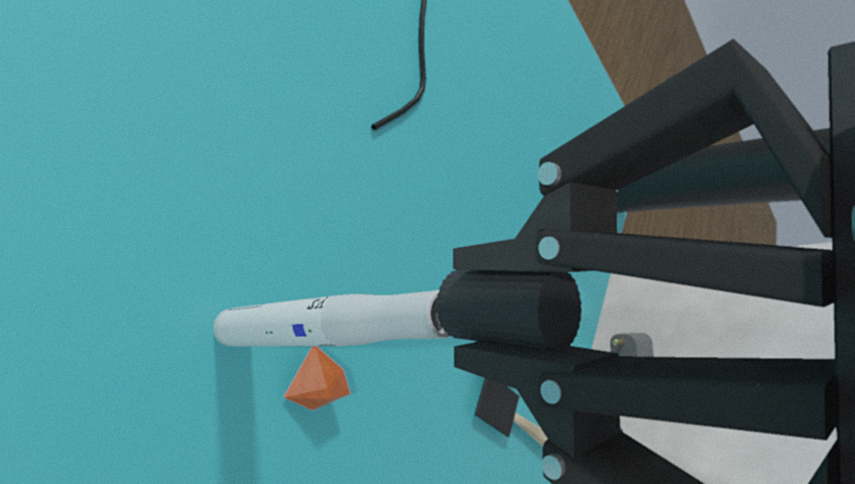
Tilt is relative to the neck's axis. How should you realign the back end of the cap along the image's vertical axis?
Tilt it up
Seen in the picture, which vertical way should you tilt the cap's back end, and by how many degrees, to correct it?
Up, 6°
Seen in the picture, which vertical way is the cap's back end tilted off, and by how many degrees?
Down, 6°
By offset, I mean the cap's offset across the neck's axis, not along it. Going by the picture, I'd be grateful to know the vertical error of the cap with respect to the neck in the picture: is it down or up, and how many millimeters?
Up, 2.5 mm
